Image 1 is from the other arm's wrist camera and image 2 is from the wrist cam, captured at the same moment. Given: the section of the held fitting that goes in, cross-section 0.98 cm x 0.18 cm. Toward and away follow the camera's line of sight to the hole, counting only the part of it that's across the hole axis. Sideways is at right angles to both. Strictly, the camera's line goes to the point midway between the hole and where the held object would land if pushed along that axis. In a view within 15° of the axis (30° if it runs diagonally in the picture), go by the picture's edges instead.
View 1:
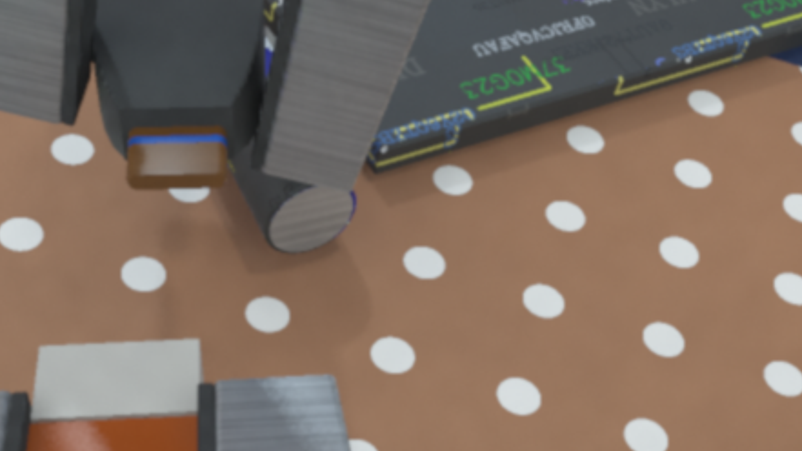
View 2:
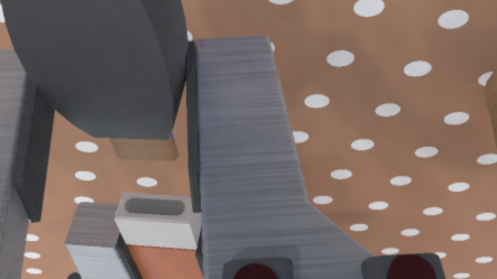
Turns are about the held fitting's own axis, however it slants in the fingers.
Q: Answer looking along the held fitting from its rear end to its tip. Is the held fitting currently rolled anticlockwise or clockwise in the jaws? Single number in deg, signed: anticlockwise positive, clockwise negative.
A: -12.3
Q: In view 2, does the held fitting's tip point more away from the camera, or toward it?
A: Away
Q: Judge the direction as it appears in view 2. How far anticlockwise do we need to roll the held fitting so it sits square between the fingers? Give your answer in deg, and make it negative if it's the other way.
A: 12.3
